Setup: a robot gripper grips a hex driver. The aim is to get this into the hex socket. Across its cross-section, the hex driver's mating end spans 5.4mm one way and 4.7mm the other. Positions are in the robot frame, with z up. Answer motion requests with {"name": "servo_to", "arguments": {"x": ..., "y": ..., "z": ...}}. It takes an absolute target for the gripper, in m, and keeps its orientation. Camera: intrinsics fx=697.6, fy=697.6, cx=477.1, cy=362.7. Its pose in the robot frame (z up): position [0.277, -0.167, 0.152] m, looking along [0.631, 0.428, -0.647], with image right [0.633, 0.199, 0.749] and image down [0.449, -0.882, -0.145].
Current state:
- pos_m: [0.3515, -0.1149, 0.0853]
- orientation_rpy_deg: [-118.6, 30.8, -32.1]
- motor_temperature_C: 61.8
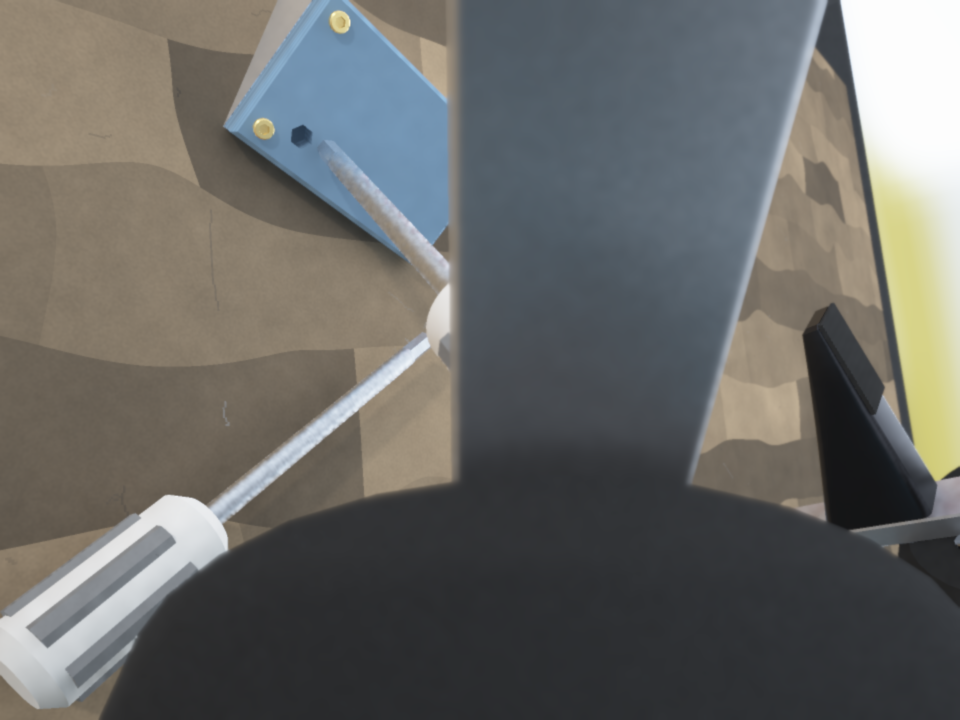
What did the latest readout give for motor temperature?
61.8 C
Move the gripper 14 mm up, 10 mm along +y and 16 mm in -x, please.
{"name": "servo_to", "arguments": {"x": 0.3355, "y": -0.1049, "z": 0.0993}}
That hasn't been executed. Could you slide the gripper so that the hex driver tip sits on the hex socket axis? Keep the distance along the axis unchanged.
{"name": "servo_to", "arguments": {"x": 0.3457, "y": -0.1162, "z": 0.0844}}
